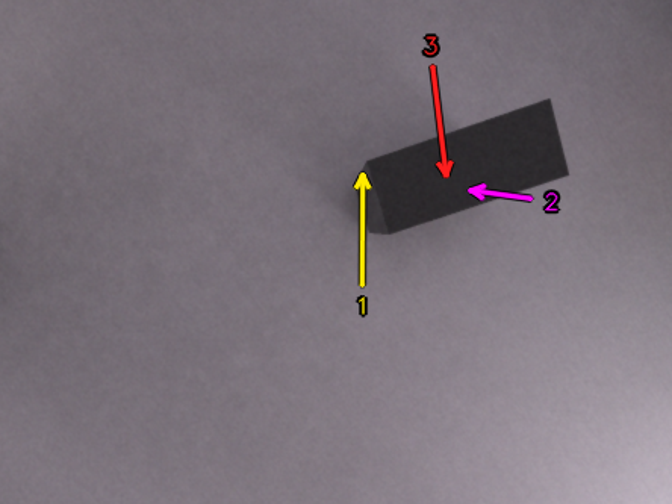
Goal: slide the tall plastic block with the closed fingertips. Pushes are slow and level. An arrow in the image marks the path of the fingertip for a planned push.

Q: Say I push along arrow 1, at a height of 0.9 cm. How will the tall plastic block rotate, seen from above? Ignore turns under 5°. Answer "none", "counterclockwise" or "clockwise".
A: clockwise

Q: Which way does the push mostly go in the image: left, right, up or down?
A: up

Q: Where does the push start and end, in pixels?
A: From (362, 284) to (362, 175)
